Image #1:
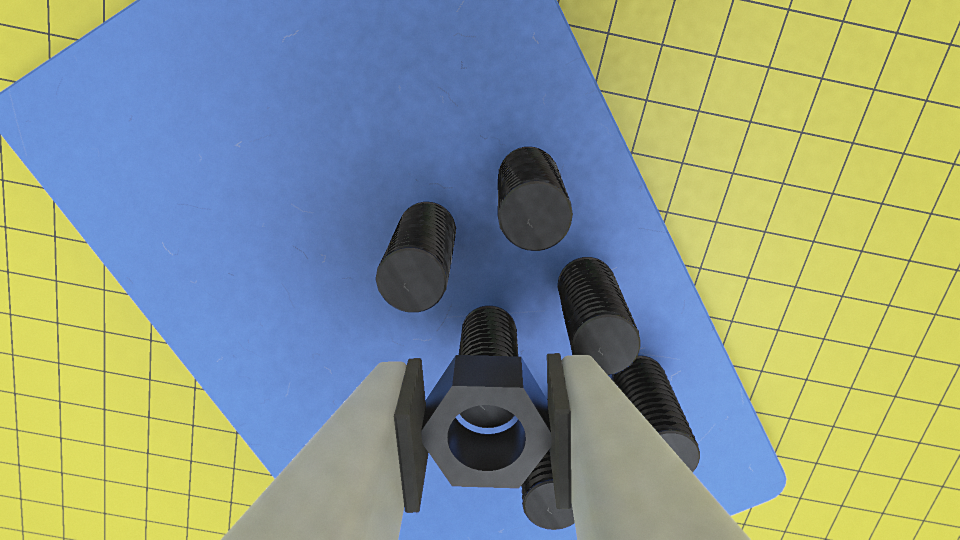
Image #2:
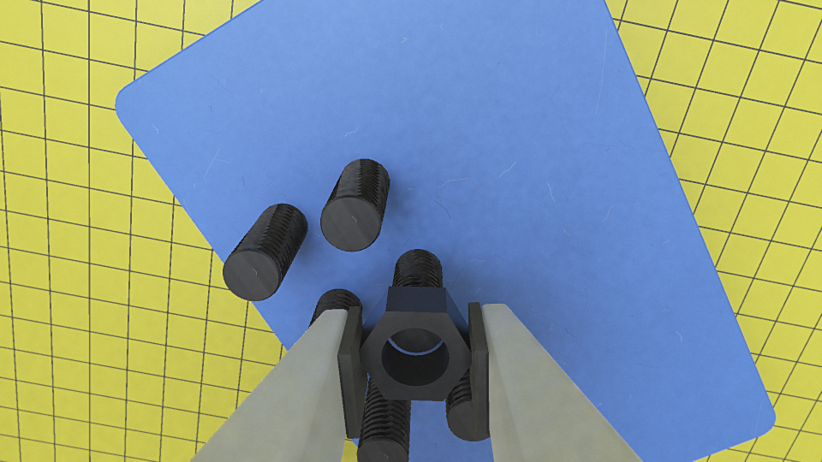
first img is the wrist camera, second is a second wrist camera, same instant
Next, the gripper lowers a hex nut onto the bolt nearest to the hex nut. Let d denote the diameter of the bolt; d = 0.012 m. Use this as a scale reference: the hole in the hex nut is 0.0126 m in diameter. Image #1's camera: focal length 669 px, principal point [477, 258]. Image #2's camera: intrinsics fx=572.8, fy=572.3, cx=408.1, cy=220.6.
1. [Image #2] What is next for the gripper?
It's lined up and straight, so slide it straight on.
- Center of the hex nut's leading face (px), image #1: [487, 403]
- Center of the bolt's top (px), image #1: [487, 401]
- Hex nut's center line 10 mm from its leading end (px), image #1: [486, 438]
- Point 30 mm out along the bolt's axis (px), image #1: [484, 526]
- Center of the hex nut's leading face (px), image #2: [416, 328]
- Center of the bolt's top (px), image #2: [416, 329]
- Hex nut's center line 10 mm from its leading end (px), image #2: [415, 357]
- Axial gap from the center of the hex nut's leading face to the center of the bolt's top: 0 mm
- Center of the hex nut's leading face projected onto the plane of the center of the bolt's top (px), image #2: [416, 328]
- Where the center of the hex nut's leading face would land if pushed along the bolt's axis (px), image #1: [487, 402]
